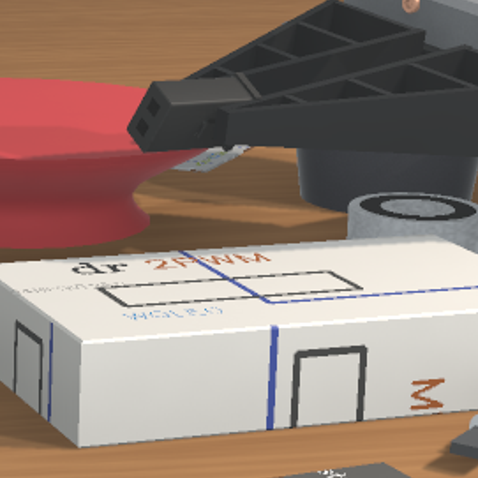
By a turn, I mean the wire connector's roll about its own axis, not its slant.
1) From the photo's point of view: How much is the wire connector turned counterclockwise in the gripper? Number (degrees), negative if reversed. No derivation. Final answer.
-25

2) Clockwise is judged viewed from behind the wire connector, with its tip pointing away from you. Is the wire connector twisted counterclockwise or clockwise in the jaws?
counterclockwise

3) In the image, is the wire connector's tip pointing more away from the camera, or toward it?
toward
